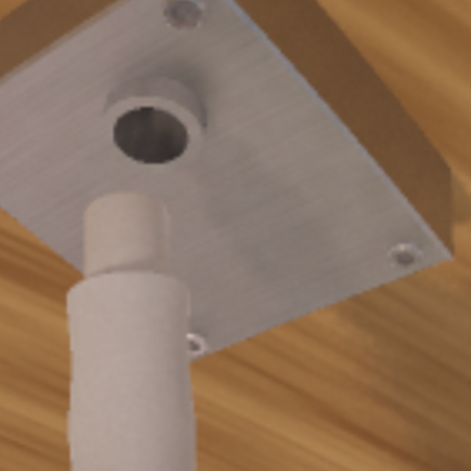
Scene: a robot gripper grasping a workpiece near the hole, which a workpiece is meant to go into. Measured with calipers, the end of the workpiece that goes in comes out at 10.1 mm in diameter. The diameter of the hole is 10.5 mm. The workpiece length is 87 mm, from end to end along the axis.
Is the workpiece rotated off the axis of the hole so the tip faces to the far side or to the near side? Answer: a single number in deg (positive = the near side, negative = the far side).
17.0
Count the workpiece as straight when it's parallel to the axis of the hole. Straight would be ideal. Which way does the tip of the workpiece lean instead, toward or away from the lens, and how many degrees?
Toward the lens, 17.0°
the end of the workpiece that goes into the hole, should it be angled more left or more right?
right
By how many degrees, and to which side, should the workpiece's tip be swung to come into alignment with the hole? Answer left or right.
11.9 degrees, right
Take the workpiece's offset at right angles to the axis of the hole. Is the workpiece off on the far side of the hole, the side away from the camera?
No
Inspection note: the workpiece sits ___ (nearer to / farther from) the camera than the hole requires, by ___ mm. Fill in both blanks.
Nearer to, 4.9 mm
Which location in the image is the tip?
(126, 210)
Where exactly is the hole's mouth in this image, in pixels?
(150, 136)
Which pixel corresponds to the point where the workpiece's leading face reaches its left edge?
(87, 209)
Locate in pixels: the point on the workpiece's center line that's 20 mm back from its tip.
(129, 359)
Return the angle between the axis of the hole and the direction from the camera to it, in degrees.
40.7
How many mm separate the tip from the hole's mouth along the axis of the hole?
20.6 mm
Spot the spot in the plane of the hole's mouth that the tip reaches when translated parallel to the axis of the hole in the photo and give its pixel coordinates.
(149, 108)
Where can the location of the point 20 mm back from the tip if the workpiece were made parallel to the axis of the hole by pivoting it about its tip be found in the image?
(99, 330)
